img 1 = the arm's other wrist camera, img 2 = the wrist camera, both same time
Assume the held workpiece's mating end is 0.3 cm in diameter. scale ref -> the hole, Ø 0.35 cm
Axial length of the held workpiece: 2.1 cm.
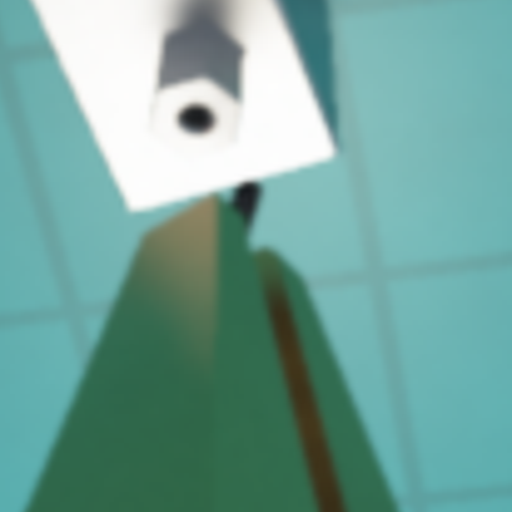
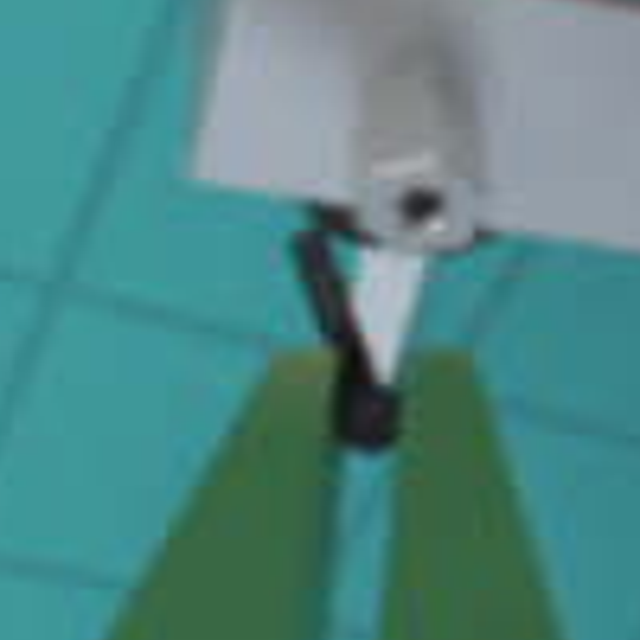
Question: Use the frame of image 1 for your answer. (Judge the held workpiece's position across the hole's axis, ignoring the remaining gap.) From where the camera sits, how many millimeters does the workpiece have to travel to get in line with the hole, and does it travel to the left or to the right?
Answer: 5.9 mm, to the left
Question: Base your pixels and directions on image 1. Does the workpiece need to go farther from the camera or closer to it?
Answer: Closer to the camera, by 6.7 mm.
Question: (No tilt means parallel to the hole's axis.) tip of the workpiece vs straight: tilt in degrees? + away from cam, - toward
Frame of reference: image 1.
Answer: +10°
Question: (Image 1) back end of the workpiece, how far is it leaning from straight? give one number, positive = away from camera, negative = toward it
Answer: -10°
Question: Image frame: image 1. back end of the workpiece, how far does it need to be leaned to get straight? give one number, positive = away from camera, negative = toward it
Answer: +10°
